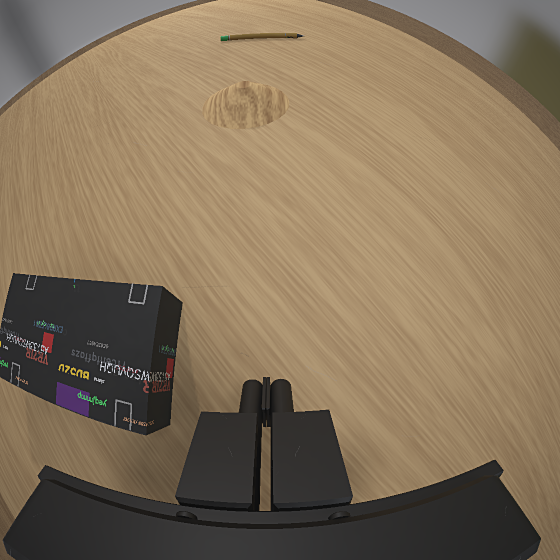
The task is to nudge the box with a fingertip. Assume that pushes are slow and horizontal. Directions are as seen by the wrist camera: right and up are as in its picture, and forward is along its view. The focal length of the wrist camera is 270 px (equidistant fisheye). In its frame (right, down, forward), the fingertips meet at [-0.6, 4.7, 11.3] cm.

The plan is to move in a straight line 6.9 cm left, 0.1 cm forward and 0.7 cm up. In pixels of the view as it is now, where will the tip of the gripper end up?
[128, 361]

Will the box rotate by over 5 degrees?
No.
